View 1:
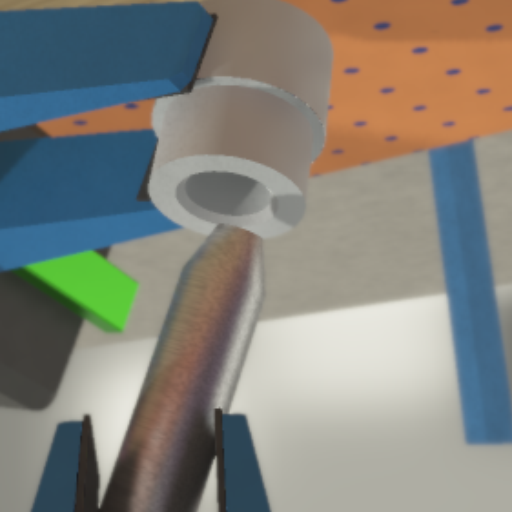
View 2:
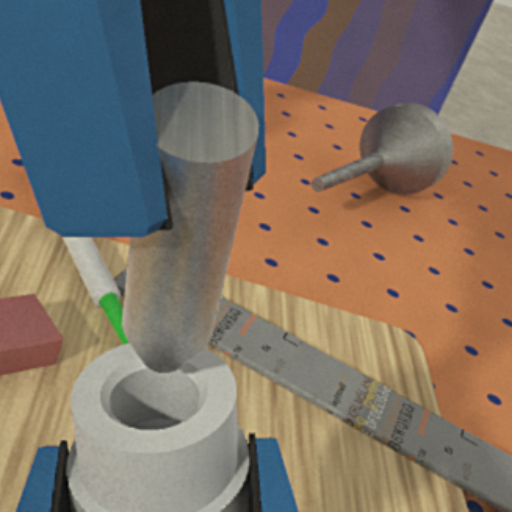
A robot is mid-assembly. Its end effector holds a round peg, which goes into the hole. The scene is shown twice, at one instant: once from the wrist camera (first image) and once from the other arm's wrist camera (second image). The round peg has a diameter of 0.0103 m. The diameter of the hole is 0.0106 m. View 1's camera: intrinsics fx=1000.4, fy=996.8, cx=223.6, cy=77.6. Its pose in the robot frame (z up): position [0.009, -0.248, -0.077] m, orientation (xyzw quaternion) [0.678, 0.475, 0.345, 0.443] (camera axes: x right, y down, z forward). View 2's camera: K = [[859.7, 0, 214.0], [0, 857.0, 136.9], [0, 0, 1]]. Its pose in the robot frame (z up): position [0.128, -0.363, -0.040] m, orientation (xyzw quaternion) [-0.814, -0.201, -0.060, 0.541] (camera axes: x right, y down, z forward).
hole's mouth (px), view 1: (226, 199)
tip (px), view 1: (240, 232)
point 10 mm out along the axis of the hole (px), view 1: (214, 273)
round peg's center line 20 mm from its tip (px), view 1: (184, 400)
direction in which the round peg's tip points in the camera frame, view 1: [0.32, -0.89, 0.32]
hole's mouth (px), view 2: (154, 390)
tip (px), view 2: (163, 351)
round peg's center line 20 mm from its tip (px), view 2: (180, 244)
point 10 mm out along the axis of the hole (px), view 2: (149, 321)
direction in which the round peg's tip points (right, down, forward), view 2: [-0.13, 0.71, 0.69]
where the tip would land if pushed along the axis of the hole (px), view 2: (165, 379)
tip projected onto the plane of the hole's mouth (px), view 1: (244, 202)
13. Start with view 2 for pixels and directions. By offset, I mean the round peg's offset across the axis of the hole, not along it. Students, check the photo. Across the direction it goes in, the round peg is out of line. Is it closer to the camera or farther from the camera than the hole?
Farther
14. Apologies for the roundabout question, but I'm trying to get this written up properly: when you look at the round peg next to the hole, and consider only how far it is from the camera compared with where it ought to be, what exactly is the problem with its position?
It's too far from the camera
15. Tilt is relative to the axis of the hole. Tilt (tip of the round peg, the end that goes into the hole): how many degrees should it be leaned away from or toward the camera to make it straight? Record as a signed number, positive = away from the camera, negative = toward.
-20°
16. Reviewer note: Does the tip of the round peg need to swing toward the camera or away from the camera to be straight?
The tip needs to swing 20° toward the camera.
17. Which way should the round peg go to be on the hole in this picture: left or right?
left
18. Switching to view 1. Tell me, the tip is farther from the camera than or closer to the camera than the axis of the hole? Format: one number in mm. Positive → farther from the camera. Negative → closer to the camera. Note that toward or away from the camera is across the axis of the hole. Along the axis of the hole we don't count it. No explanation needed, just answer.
-0.2
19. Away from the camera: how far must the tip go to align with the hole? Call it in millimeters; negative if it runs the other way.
+0.2
